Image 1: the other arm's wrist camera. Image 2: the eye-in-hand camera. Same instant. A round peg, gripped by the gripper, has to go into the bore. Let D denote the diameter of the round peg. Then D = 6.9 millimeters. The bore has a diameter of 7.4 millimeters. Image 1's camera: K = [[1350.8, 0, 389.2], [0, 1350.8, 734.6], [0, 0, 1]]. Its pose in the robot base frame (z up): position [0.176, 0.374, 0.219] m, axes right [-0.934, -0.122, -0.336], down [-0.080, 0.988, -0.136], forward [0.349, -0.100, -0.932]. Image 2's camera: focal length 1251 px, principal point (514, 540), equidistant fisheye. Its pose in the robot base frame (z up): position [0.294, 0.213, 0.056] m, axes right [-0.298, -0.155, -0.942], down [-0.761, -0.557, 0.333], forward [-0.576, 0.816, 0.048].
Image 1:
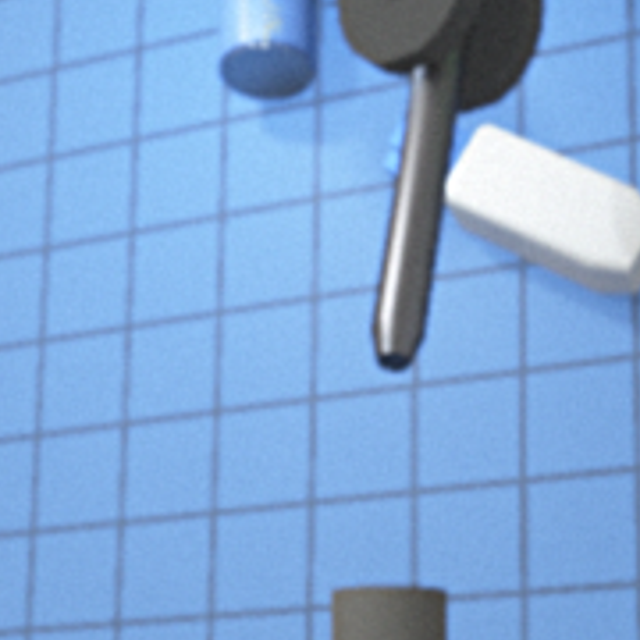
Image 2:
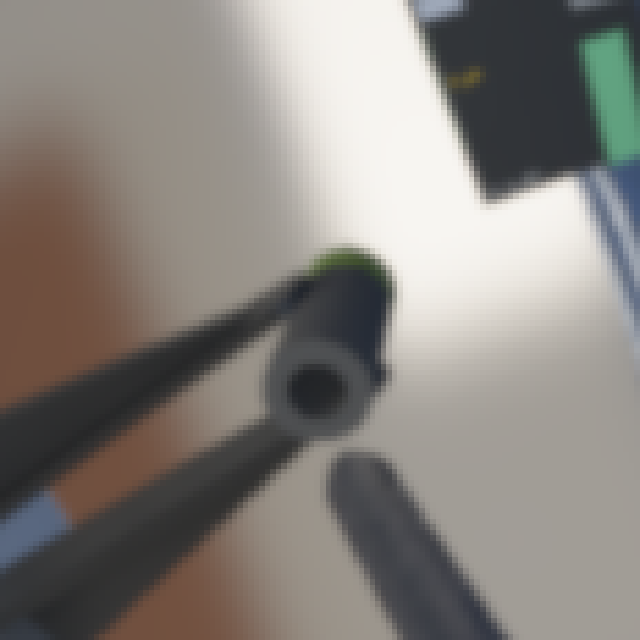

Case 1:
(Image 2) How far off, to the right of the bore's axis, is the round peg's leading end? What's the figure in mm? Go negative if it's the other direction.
5.7
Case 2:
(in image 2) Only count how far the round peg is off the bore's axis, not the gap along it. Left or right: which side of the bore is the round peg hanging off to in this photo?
right
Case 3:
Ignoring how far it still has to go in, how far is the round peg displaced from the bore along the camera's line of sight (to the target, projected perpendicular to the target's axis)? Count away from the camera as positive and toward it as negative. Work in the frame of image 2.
-7.5 mm
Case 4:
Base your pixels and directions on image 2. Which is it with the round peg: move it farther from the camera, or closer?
Move it farther from the camera, 7.5 mm.
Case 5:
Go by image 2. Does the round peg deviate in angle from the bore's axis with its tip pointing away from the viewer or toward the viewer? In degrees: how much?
11° away
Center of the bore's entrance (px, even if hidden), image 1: (389, 591)
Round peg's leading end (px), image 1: (393, 362)
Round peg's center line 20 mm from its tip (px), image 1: (414, 226)
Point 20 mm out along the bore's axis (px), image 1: (389, 414)
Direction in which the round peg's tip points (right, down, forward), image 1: [-0.13, 0.94, -0.32]
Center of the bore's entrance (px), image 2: (317, 392)
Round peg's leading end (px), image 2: (351, 470)
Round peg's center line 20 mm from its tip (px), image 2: (407, 564)
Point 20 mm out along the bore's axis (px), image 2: (290, 476)
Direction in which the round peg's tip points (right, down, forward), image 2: [-0.34, -0.42, 0.84]
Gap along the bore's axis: 28.5 mm
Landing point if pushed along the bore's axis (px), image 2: (380, 348)
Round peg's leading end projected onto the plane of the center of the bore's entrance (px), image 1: (393, 599)
